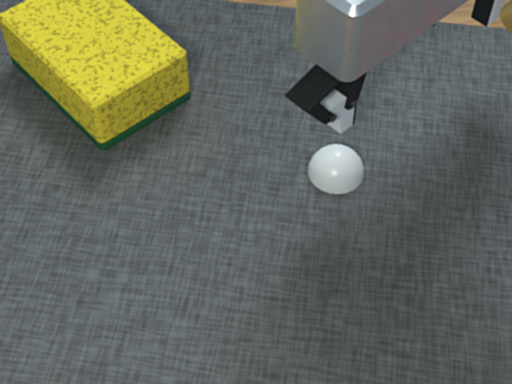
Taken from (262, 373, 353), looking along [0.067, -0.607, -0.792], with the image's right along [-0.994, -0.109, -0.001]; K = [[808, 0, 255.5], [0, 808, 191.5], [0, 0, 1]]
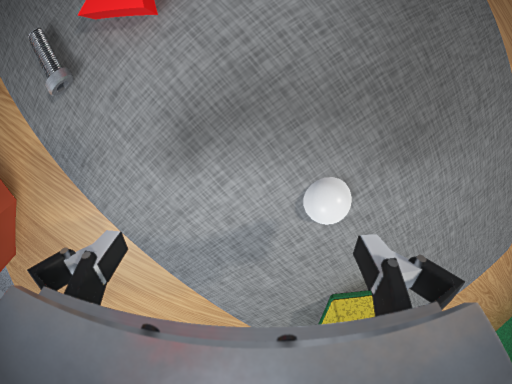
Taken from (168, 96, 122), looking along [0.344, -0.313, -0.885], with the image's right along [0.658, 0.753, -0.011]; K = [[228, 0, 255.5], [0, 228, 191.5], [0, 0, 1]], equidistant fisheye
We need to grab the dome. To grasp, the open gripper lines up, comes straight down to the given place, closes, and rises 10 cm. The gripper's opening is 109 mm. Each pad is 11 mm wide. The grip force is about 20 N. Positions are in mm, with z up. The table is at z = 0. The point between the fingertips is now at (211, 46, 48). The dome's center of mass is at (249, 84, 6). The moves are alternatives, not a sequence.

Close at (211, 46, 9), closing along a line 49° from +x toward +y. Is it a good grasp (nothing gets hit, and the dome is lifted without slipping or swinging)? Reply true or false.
false

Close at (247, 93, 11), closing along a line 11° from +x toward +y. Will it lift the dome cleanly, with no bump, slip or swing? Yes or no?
No
